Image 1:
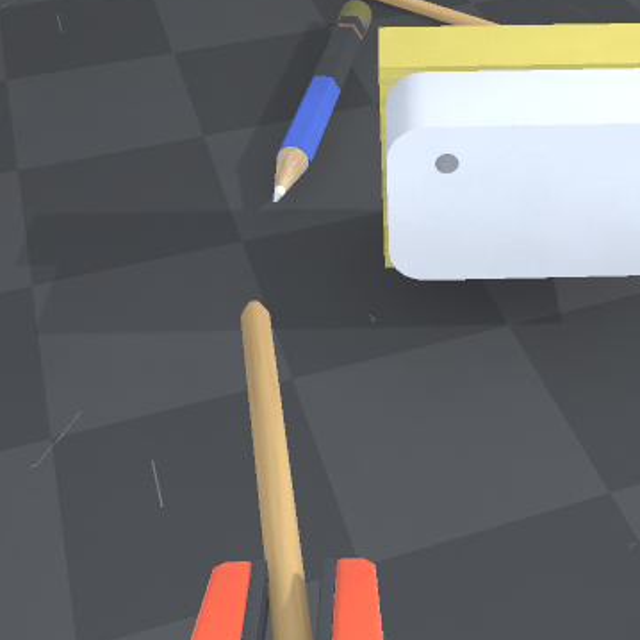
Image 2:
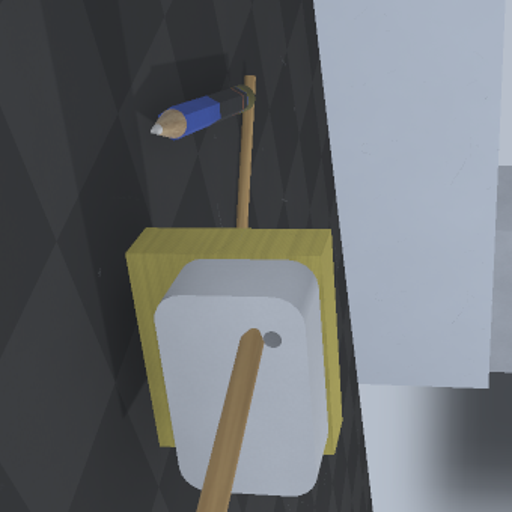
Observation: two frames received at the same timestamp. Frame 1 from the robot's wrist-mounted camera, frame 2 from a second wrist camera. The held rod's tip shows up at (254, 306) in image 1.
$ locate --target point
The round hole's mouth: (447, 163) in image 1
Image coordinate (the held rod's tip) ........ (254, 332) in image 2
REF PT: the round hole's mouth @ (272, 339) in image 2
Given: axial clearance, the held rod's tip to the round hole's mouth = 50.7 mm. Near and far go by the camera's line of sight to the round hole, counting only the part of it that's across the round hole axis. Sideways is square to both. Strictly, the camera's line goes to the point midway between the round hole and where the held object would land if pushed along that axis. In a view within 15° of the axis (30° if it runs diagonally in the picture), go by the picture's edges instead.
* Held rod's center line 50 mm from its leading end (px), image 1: (285, 580)
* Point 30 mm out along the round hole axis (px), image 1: (455, 264)
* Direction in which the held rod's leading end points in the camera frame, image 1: [-0.19, -0.60, 0.78]
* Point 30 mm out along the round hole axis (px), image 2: (243, 410)
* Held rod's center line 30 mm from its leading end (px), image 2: (224, 459)
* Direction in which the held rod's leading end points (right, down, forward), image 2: [0.10, -0.63, 0.77]
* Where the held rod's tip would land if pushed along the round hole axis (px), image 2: (304, 218)
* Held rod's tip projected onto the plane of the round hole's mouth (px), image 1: (277, 121)
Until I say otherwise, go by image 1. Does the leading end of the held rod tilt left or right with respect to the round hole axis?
Left
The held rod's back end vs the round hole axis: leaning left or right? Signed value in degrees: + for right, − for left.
+9
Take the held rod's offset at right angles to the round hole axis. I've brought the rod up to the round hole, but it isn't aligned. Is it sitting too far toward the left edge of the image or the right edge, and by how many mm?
The left edge, 32 mm
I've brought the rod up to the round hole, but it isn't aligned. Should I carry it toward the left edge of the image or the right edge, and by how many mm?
The right edge, 32 mm
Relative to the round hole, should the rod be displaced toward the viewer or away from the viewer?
Away from the viewer
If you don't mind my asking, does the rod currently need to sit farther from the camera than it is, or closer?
farther
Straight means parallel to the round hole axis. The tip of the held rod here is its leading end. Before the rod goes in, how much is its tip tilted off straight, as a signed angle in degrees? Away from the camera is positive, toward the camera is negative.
+3°
